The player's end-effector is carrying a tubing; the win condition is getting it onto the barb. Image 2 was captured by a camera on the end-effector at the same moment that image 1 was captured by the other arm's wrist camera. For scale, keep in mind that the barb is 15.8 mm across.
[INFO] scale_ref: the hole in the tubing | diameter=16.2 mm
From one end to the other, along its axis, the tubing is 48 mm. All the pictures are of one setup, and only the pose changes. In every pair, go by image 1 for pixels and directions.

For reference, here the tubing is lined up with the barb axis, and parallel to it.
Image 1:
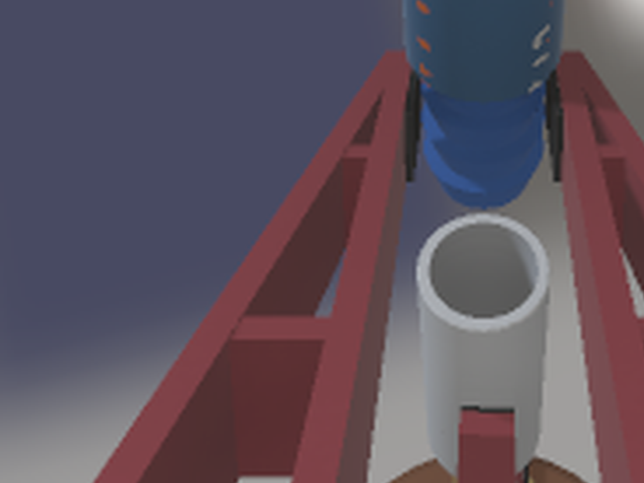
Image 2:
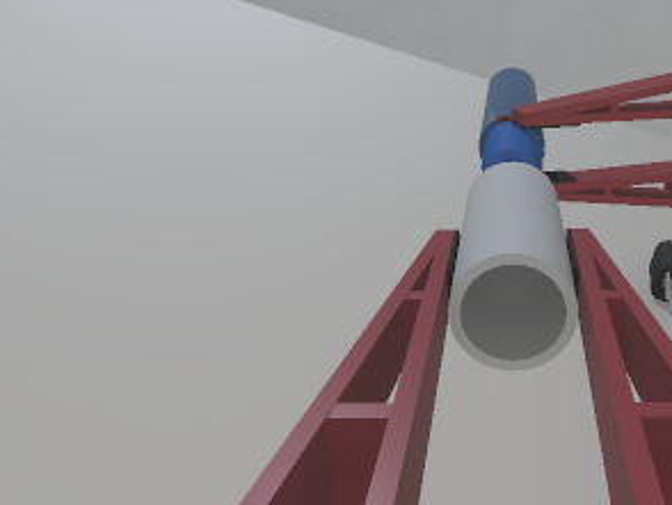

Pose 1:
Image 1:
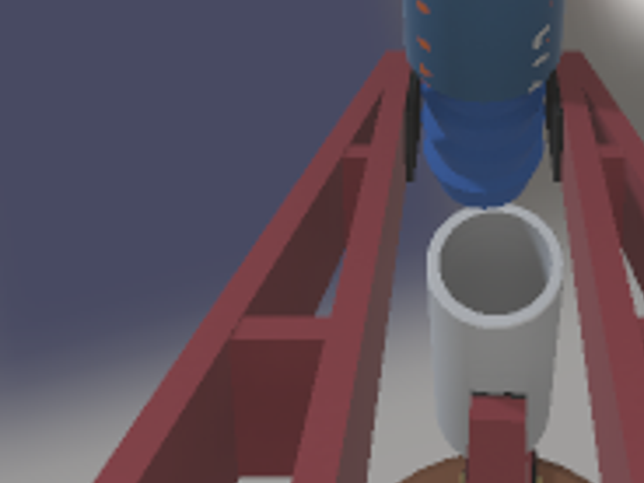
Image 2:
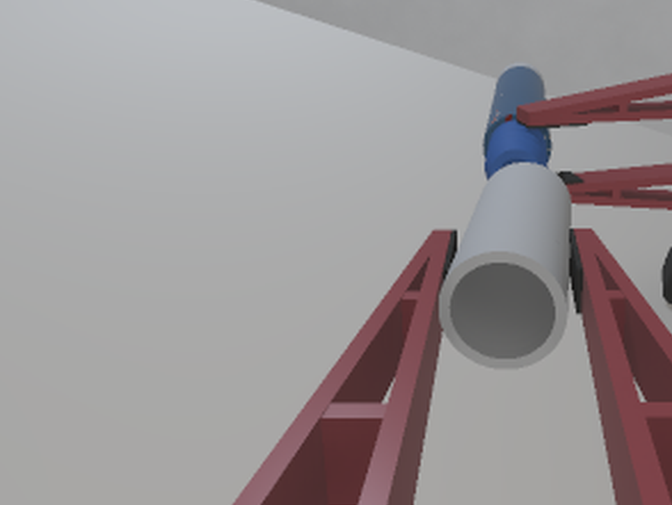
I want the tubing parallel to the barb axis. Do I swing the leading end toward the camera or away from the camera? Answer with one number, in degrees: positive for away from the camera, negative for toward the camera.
+4
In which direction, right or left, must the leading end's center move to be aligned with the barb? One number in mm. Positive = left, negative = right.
+1.7
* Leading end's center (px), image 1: (495, 261)
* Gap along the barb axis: 17.2 mm
